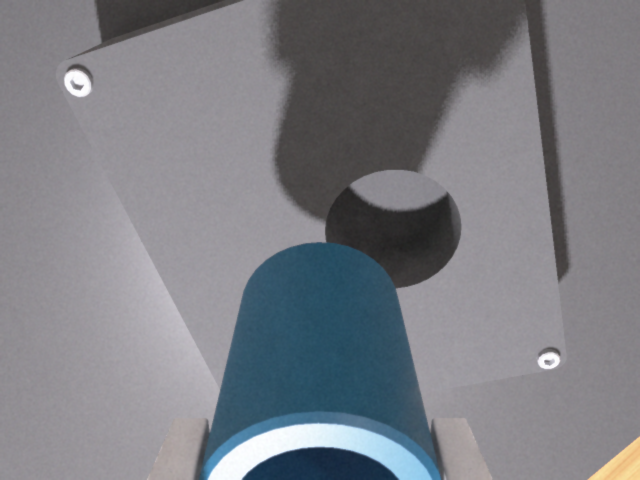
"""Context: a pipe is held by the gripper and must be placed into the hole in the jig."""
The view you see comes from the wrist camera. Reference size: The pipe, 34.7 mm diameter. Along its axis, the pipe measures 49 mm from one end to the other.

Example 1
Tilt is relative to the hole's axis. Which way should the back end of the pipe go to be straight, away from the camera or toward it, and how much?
Away from the camera, 3 degrees.

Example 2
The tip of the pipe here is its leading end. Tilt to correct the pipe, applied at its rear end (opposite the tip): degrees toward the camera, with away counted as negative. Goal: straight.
-3°

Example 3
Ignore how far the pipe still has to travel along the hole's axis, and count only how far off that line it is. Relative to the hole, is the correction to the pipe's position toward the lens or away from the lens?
Toward the lens

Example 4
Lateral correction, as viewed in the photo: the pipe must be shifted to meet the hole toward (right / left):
Right

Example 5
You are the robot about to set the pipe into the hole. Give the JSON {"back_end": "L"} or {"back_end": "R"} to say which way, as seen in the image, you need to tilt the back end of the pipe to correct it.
{"back_end": "L"}
